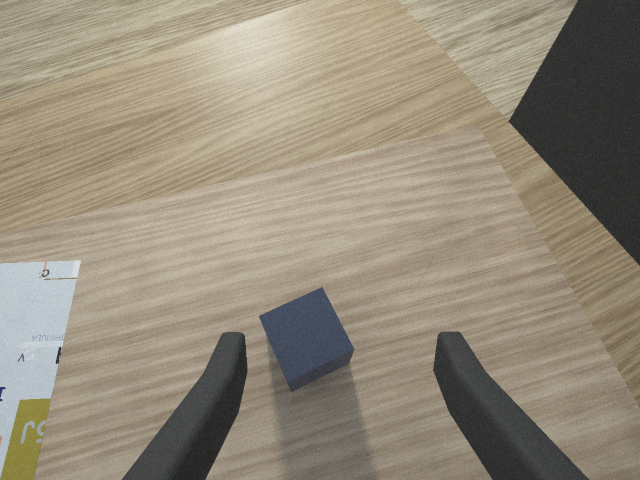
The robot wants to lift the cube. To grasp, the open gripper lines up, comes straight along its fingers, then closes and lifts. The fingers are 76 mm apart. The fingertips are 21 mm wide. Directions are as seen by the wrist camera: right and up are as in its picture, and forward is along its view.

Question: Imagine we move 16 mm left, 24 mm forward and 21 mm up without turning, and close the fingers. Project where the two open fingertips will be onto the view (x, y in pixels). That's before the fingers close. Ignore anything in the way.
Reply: (219, 293) and (385, 292)

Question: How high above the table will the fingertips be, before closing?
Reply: 39 mm

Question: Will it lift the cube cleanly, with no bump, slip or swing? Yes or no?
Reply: No

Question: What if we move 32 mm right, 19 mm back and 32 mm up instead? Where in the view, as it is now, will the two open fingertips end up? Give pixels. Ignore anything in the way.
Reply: (325, 278) and (536, 278)

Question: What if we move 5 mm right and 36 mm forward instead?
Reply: (268, 334) and (425, 333)

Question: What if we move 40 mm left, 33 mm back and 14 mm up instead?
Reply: (106, 338) and (340, 337)

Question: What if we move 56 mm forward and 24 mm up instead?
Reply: (264, 280) and (407, 280)

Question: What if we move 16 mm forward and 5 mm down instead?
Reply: (252, 354) and (425, 353)

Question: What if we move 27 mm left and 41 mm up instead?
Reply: (178, 252) and (367, 251)

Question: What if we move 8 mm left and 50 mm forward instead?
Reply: (248, 328) and (395, 327)
